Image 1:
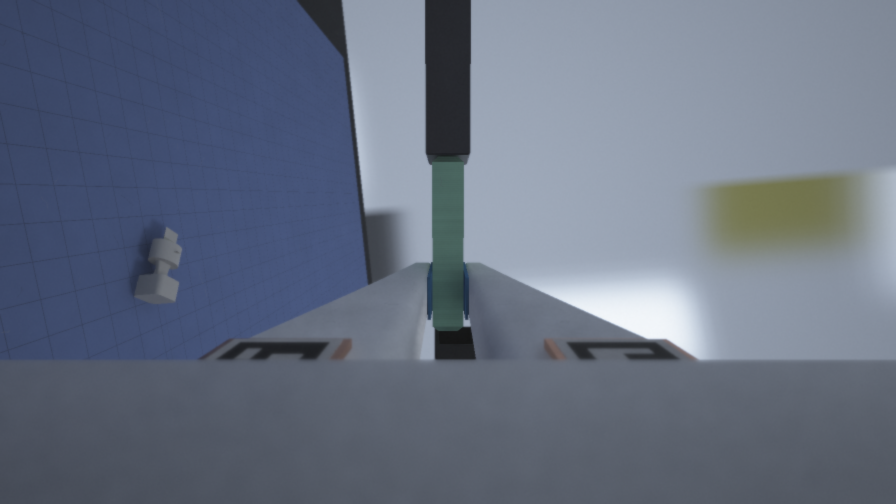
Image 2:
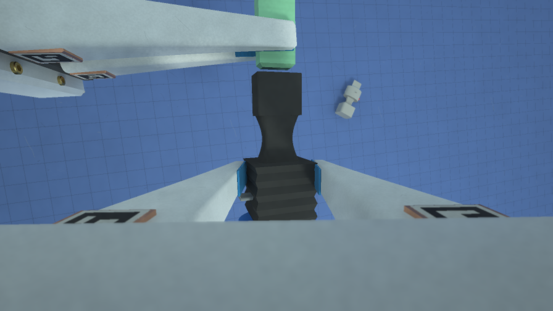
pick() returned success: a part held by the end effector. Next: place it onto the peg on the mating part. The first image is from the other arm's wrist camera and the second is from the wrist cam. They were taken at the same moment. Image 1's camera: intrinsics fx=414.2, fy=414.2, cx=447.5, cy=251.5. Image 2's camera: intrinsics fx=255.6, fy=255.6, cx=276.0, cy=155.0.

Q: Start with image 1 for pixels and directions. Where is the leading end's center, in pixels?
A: (455, 335)
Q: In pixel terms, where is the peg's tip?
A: (447, 324)
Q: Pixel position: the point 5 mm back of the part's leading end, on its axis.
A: (455, 348)
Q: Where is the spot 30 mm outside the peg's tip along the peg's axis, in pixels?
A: (447, 405)
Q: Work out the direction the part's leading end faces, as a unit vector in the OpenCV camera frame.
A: [0.00, -1.00, -0.07]
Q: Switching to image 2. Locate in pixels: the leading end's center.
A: (276, 74)
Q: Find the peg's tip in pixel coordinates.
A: (275, 68)
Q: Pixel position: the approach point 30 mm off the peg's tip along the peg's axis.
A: (276, 121)
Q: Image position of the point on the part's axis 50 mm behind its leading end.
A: (277, 161)
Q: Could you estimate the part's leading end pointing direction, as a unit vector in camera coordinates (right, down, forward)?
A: [-0.02, -0.99, -0.14]
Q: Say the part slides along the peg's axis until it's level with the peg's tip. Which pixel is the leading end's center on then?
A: (275, 67)
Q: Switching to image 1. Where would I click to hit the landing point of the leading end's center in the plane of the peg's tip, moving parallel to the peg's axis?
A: (455, 325)
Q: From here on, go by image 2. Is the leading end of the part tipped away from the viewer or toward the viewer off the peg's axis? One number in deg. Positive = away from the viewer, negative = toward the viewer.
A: 0
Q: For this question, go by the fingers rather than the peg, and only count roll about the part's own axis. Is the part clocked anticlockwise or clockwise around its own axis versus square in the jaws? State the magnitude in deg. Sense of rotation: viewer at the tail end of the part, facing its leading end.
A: Clockwise, 18°
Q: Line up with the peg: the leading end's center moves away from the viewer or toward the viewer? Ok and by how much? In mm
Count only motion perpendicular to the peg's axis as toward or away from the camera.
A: Away, 2.9 mm
